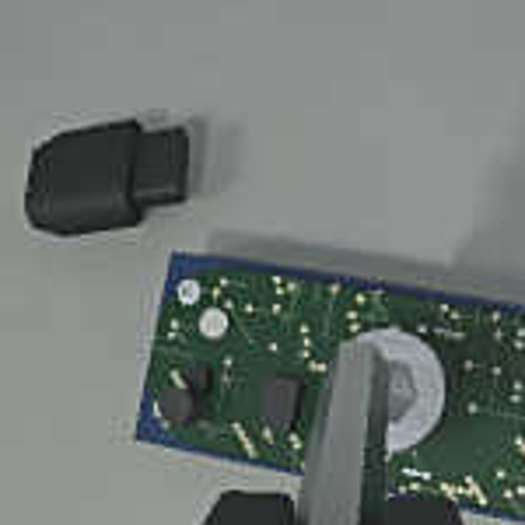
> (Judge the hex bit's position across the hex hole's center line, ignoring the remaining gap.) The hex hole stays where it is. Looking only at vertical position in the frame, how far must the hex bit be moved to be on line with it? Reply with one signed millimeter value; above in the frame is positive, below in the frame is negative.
-1 mm

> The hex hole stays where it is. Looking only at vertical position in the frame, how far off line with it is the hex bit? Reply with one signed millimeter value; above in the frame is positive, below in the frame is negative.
+1 mm

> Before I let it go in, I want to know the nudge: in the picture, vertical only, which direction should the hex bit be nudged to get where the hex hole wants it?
Down

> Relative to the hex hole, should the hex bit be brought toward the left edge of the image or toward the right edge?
It should be brought toward the left edge.

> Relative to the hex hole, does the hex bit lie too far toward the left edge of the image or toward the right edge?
It lies too far toward the right edge.

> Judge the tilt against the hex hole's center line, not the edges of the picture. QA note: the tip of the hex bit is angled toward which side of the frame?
Left

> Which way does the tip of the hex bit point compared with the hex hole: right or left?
Left

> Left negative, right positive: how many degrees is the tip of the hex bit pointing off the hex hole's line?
-12.4°

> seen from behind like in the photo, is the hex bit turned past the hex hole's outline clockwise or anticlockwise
anticlockwise

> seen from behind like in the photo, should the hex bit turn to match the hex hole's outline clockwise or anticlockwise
clockwise

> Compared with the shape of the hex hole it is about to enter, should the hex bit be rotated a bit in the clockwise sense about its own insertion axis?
Yes

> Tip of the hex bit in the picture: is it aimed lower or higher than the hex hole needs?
higher
